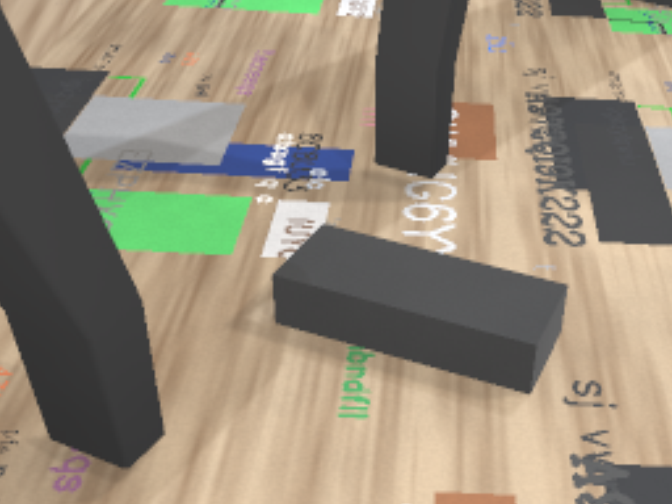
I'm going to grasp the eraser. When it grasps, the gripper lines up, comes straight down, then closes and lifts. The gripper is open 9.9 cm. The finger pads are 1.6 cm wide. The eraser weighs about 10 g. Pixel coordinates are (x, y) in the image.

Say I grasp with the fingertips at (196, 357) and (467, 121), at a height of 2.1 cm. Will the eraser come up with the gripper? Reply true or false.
false
